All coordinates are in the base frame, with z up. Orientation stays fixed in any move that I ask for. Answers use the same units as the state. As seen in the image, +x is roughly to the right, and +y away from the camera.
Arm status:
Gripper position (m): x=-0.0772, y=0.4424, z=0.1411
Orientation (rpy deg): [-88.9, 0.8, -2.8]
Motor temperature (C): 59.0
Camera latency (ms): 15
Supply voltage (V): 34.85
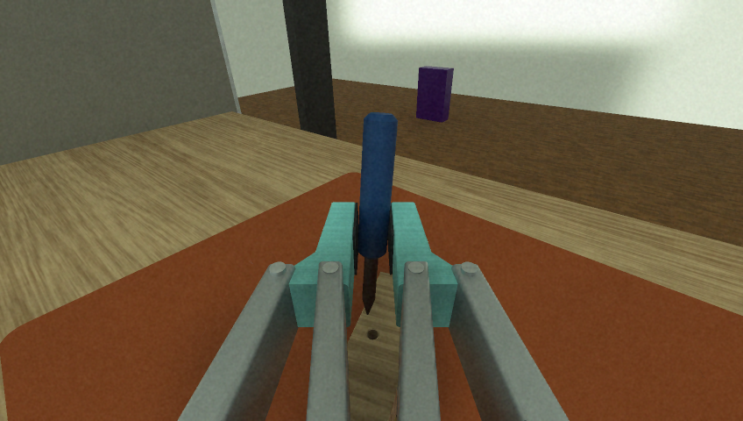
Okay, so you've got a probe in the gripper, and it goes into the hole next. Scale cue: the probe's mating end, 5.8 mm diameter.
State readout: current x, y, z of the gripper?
x=-0.0772, y=0.4424, z=0.1411
